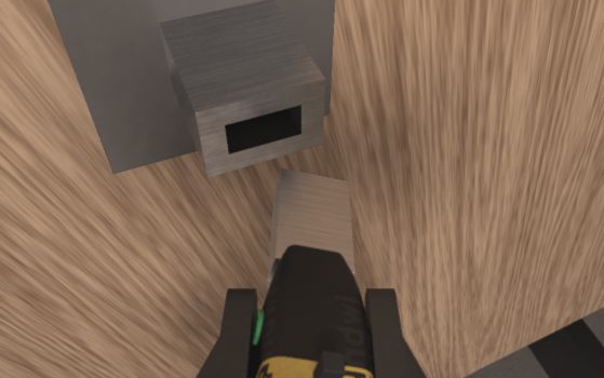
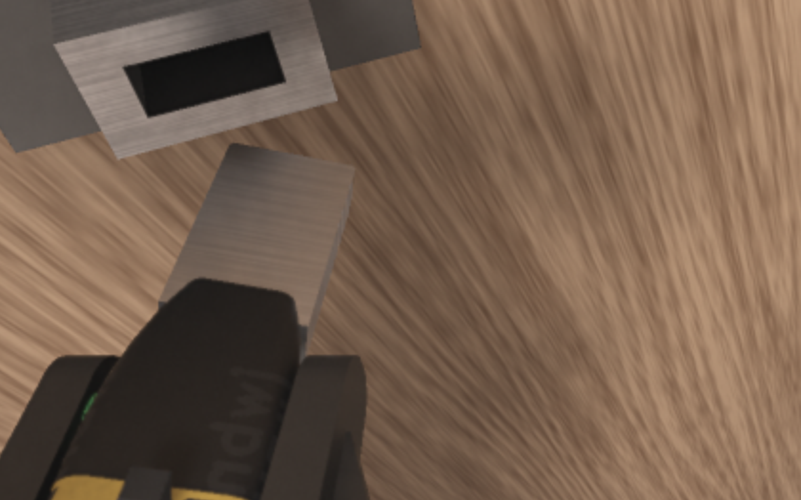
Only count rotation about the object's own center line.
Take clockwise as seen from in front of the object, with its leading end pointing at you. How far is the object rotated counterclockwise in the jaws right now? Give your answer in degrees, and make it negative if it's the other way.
15.0

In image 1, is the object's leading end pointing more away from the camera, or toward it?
away
